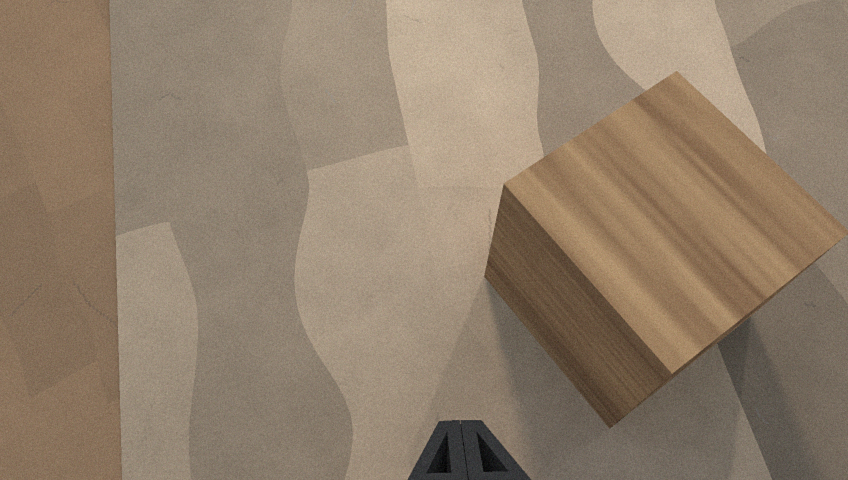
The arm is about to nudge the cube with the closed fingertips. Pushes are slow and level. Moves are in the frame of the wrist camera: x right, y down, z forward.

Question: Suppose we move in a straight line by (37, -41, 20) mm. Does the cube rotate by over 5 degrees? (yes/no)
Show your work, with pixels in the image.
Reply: The push goes from (459, 438) to (609, 242).
In the image, it goes mostly up.
The center of mass is at (641, 257). Projected to the push's height, it's at (656, 234).
The push's line passes left of the center of mass.
Pushing up, left of the center of mass, turns it clockwise.
Answer: yes

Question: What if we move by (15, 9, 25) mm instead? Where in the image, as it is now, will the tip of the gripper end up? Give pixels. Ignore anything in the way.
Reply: (515, 447)
